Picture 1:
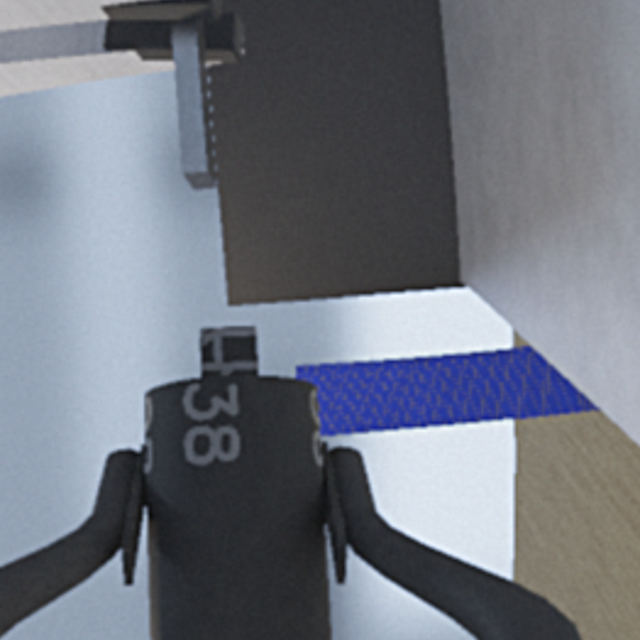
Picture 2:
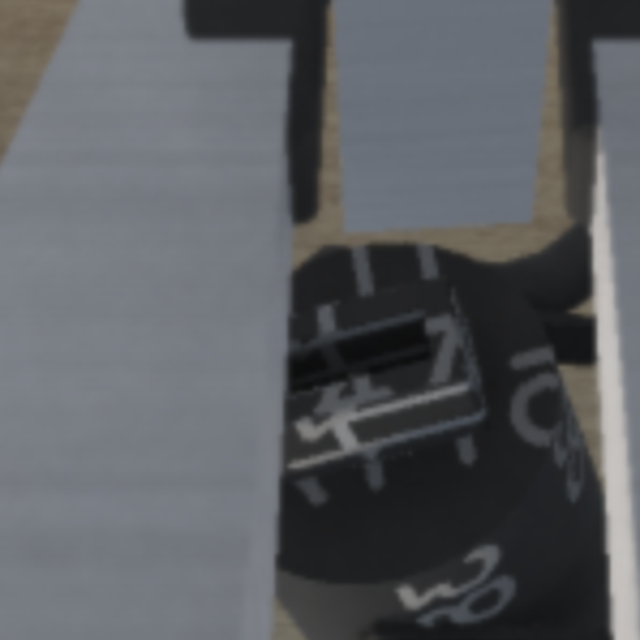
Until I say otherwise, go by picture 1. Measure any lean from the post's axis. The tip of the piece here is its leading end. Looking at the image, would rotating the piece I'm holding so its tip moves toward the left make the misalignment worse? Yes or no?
No

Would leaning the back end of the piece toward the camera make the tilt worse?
Yes

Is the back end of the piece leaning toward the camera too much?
Yes

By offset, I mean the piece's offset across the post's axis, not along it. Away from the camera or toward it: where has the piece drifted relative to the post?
Away from it

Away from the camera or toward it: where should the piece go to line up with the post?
Toward it

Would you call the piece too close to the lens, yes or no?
No

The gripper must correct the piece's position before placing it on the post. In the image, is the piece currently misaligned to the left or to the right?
To the right

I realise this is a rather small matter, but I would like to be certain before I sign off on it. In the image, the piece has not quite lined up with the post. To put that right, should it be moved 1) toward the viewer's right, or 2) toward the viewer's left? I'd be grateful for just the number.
2

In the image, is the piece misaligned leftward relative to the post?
No
